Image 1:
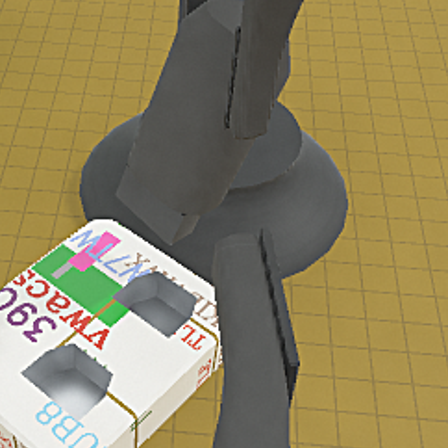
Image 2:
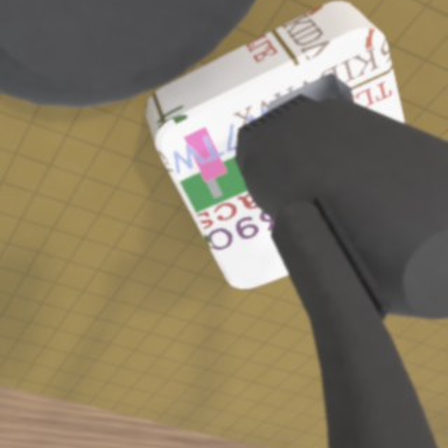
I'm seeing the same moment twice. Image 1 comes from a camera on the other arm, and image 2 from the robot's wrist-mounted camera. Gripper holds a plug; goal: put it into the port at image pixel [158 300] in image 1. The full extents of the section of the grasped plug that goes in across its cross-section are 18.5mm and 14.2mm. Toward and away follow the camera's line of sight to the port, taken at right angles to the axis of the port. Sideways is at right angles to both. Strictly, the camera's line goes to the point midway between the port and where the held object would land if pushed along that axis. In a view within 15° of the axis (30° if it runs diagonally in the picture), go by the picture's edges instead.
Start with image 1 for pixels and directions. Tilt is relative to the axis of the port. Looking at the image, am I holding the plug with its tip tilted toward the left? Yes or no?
Yes
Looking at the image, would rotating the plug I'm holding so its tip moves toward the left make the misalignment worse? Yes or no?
Yes
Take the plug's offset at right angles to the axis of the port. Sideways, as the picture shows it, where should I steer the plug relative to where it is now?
Further right
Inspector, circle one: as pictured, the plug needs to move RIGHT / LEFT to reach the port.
Right
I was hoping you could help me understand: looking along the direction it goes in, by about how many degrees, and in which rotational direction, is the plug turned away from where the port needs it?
2° clockwise
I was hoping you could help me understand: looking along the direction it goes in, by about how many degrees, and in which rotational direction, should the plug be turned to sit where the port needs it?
2° counterclockwise
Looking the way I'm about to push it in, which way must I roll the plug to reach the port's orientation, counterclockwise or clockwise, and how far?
Counterclockwise, 2°.
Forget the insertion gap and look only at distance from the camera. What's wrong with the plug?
Too far from the camera.
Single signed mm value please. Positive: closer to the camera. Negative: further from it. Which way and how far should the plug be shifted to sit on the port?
14
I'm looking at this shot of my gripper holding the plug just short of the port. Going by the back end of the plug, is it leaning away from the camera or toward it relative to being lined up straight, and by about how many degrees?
Away from the camera, 2°
